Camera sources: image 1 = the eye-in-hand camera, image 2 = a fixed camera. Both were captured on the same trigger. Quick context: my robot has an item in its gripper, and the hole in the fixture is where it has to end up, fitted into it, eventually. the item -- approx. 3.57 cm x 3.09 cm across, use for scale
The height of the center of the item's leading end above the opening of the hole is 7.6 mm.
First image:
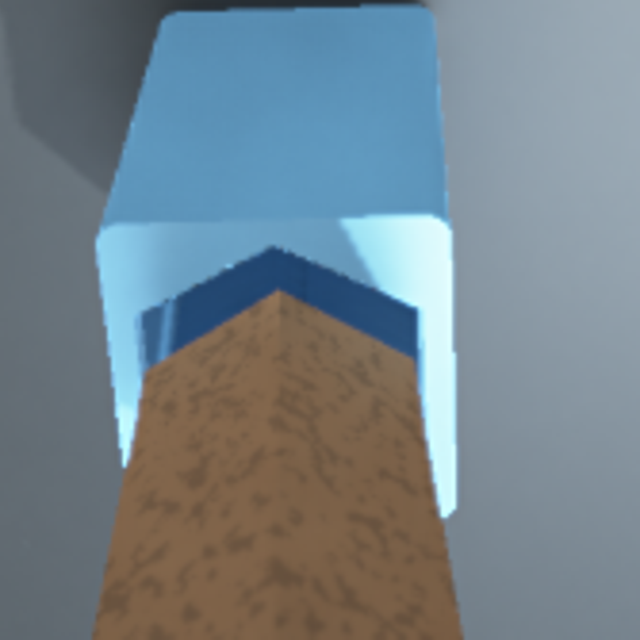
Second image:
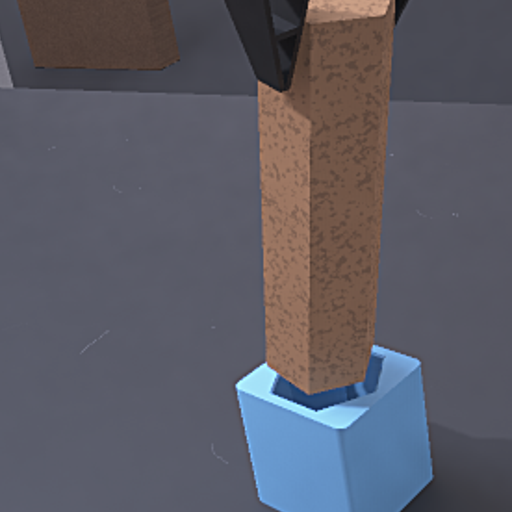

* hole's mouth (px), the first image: (283, 378)
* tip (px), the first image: (281, 440)
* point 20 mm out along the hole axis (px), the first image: (269, 528)
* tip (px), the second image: (321, 353)
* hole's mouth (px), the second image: (328, 374)
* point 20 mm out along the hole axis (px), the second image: (319, 320)
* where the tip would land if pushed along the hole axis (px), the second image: (324, 373)
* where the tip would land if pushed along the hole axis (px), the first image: (285, 387)
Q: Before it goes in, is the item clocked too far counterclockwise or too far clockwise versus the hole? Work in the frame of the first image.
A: clockwise
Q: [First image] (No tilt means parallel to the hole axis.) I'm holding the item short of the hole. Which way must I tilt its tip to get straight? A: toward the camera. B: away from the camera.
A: A
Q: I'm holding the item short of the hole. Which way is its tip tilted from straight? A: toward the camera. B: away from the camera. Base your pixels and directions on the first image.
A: B
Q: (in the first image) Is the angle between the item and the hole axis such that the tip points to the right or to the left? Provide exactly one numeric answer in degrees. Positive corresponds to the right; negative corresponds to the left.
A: -2.6
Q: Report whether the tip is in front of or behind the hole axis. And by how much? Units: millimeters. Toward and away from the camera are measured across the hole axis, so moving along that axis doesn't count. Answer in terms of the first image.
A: 1 mm behind
